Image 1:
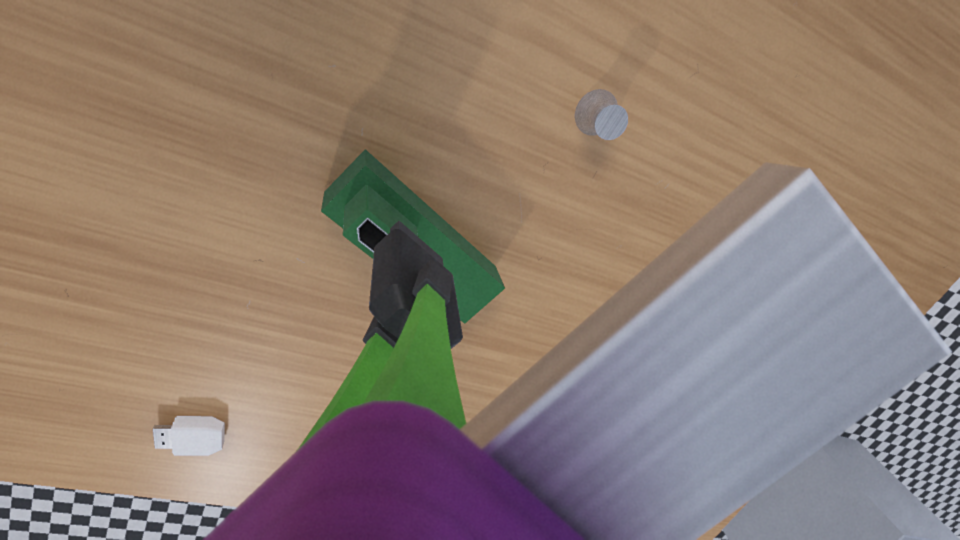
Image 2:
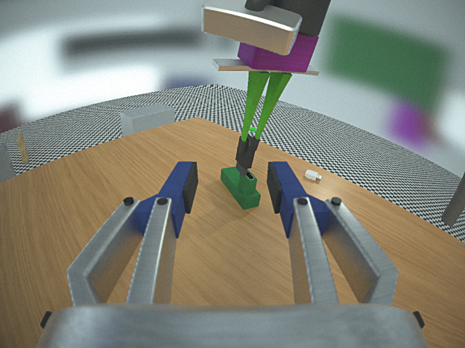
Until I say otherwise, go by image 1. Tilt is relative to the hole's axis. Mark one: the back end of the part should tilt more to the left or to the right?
right
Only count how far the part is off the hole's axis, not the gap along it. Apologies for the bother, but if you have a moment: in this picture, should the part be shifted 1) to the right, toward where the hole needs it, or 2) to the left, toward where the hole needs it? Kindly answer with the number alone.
2
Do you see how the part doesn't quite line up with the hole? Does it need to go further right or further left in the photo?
It needs to go further left.
